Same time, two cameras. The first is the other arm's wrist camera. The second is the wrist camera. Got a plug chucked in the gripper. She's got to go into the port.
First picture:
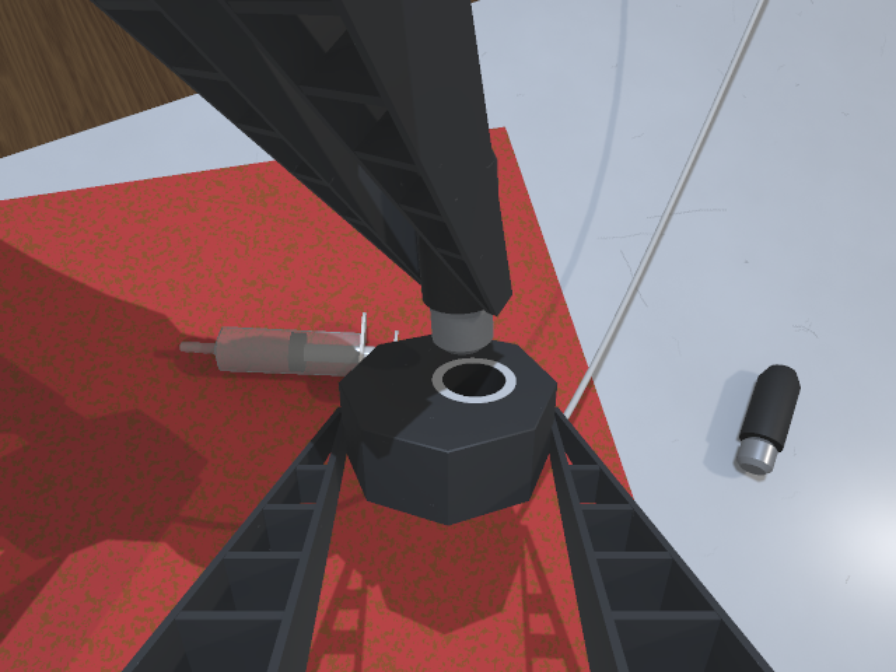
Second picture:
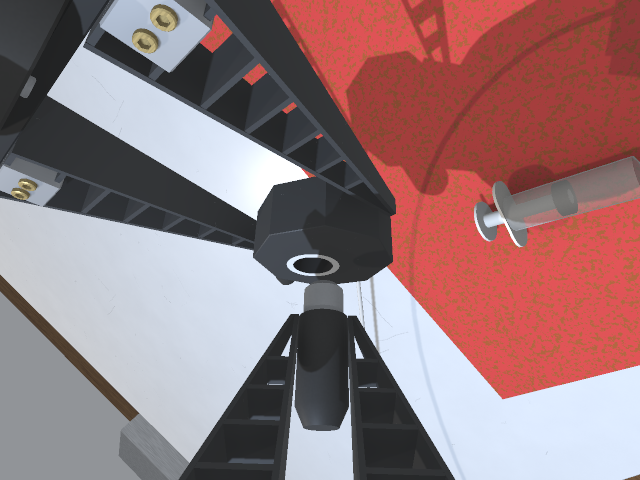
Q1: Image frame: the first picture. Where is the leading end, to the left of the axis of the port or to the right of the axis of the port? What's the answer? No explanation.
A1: left
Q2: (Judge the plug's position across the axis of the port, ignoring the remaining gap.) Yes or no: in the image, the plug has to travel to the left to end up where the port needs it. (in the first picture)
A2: No
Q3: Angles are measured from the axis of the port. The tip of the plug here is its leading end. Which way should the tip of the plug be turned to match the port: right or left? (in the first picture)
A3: Left
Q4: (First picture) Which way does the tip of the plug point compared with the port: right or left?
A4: Right
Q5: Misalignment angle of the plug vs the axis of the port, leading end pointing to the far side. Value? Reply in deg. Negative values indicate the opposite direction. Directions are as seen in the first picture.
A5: +2.9
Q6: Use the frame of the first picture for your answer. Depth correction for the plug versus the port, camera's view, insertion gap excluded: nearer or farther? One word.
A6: nearer
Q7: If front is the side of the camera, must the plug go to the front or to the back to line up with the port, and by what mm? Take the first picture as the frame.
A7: To the front, 4 mm.
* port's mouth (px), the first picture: x=474, y=379
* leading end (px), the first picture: x=463, y=343
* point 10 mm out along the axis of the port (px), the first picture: x=474, y=345
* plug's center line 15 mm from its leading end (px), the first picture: x=460, y=291
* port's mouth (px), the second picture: x=313, y=265
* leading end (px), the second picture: x=323, y=286
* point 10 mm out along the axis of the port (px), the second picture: x=312, y=288
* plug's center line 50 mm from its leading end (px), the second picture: x=321, y=415
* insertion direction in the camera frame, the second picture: [0.03, -0.89, 0.46]
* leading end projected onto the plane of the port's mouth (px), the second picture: x=324, y=266
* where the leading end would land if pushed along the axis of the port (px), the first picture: x=462, y=371
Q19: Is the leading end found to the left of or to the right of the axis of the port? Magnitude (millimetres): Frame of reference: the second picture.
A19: right, 5 mm
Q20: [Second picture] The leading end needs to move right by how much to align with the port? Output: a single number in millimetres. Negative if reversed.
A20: -5
